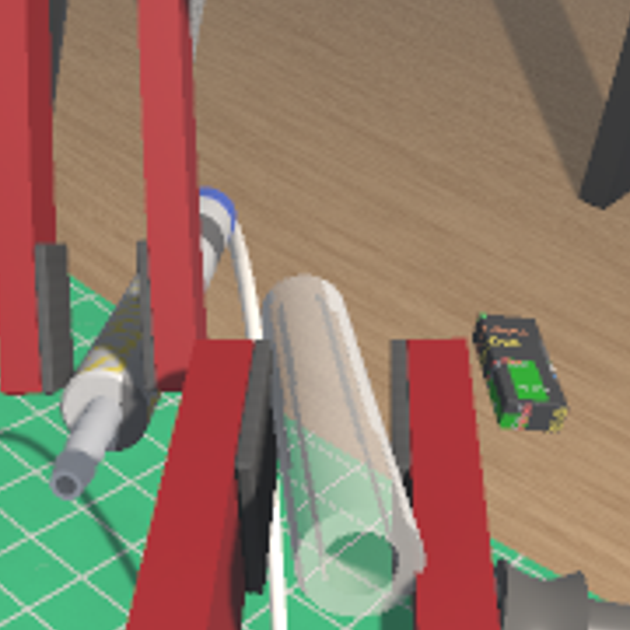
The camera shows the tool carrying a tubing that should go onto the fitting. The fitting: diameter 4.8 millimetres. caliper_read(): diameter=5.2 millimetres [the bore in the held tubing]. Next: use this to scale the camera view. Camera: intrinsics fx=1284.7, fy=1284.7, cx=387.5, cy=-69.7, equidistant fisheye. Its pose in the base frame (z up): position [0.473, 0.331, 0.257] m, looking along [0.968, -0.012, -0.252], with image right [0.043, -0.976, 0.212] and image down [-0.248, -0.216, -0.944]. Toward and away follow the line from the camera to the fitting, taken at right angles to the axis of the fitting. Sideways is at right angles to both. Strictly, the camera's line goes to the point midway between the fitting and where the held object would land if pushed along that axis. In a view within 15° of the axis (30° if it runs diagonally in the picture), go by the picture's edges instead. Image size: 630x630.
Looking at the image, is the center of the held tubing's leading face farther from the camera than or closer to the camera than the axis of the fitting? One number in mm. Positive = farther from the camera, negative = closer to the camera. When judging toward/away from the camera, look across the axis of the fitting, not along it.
-30.0
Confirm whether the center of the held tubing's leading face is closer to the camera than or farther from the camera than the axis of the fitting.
Closer
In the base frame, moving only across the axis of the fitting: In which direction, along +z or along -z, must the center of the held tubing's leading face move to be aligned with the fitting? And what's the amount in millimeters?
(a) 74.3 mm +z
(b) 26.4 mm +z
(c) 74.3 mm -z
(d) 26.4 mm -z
d
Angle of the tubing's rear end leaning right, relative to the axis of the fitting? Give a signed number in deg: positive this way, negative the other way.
7
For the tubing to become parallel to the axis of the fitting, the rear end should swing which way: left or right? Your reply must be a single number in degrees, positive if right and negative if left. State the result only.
-7
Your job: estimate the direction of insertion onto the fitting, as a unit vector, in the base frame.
[0.98, 0.00, -0.22]
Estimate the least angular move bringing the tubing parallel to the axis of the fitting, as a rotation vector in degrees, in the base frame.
[-2, -1, -8]
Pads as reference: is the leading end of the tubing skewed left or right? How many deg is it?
Left, 8 deg
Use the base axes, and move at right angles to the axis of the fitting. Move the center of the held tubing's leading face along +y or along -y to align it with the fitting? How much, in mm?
+y, 21.3 mm
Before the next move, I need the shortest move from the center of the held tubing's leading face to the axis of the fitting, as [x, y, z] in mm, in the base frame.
[-5.8, 21.3, -26.4]
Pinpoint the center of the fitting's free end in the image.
[65, 485]
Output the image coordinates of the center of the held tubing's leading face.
[303, 313]
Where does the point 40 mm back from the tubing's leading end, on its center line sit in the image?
[344, 496]
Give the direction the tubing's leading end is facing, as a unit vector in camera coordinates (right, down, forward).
[-0.14, -0.05, 0.99]
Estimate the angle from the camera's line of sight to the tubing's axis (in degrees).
20 deg
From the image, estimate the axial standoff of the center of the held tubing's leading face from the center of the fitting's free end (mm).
1.2 mm
